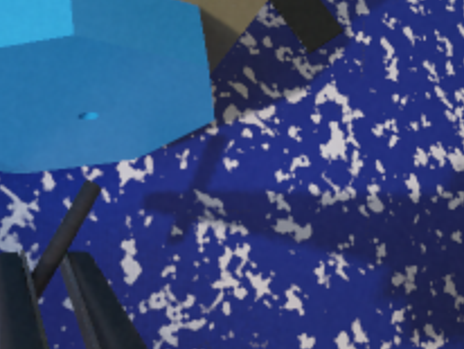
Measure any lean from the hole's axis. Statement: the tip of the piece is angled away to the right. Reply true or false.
true
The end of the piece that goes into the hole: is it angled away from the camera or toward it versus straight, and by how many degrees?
Away from the camera, 12°
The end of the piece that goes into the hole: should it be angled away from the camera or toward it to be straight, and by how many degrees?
Toward the camera, 12°
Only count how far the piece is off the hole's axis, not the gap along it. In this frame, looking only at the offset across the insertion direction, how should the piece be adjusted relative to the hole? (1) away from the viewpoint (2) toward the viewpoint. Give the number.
2
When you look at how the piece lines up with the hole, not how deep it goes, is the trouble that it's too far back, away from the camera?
Yes
